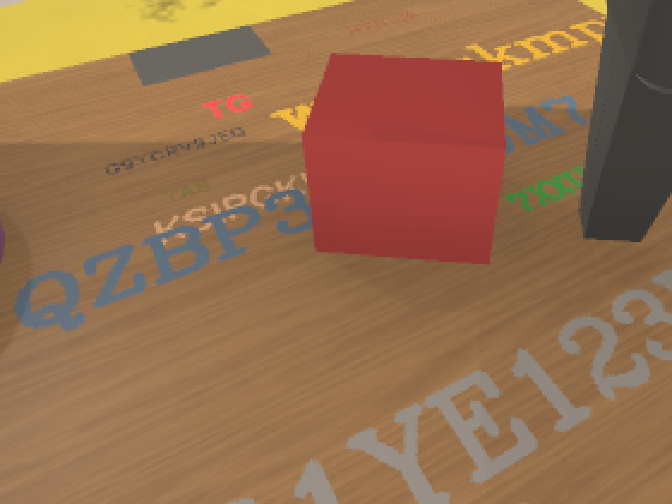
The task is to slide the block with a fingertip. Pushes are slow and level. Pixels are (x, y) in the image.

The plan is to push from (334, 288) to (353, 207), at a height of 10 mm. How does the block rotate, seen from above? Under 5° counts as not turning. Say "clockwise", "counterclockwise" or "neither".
clockwise
